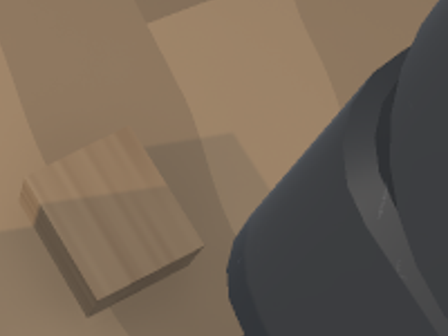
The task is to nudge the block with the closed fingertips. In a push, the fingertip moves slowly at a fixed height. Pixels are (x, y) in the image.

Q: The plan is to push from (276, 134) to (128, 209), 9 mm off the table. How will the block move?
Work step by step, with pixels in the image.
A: In the image, it goes mostly left.
The center of mass is at (108, 222).
The push's line passes through the center of mass.
Pushing left, through the center of mass, slides it with almost no turn.
Answer: It slides along with almost no turn.
